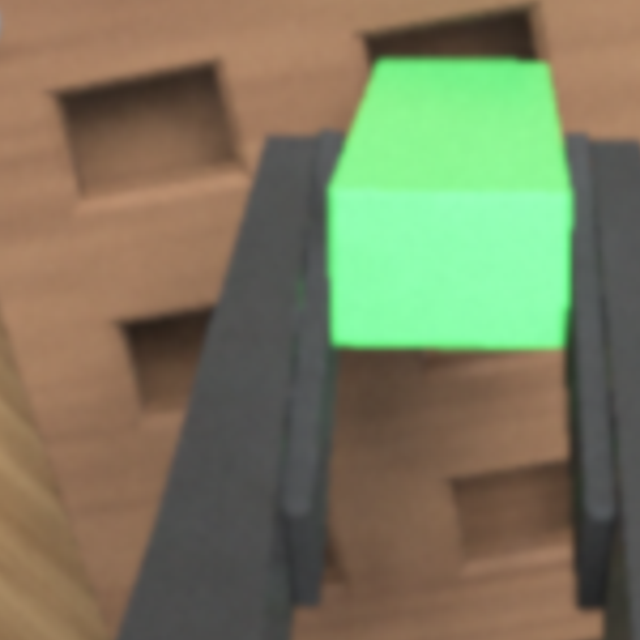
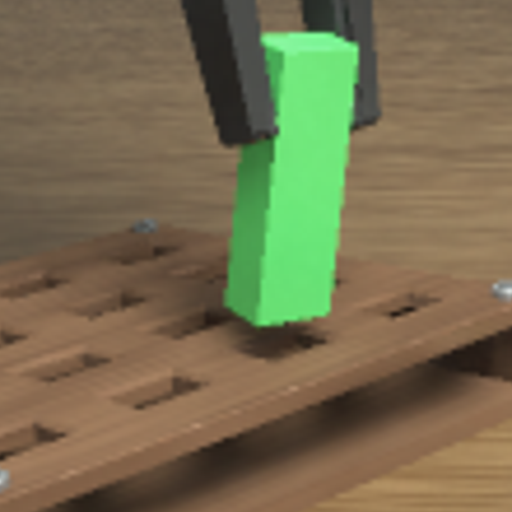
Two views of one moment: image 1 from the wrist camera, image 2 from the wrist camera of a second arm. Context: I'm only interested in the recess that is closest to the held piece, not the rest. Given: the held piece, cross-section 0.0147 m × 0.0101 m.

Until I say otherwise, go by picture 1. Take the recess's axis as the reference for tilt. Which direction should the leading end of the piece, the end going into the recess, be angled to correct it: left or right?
left

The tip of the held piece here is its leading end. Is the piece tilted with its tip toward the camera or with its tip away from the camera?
It's tilted 11.2° with its tip away from the camera.

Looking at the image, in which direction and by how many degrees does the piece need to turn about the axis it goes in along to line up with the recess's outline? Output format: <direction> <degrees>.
counterclockwise 10.1

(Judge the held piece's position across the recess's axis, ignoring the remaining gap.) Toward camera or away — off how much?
1.4 mm away from the camera.
